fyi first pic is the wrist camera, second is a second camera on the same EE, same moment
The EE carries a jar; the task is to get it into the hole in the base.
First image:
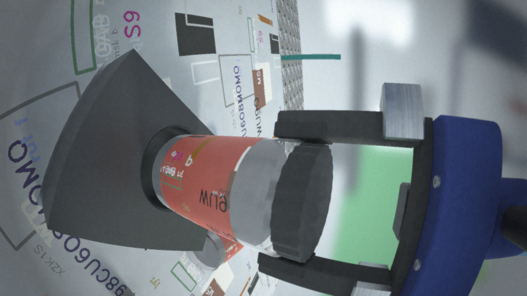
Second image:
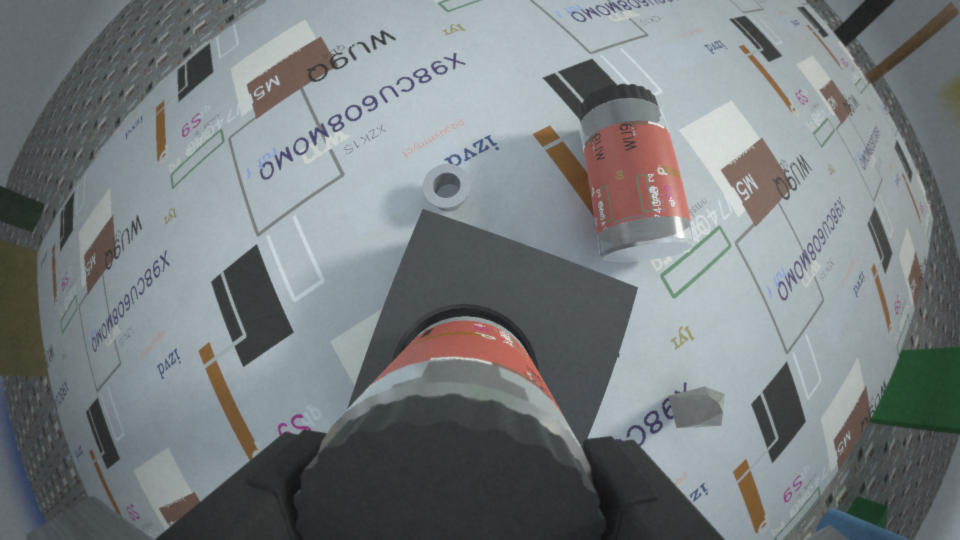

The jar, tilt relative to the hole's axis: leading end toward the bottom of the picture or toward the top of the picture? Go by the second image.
up

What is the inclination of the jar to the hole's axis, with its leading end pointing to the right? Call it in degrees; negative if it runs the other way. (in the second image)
0
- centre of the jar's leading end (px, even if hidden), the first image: [185, 173]
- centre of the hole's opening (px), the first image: [176, 169]
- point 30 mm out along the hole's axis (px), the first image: [203, 175]
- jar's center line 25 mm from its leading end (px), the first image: [204, 178]
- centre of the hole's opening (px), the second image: [463, 378]
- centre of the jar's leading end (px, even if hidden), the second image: [466, 381]
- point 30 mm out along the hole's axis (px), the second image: [460, 388]
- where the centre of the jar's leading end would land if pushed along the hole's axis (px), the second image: [467, 378]
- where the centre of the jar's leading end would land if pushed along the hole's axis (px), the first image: [176, 171]
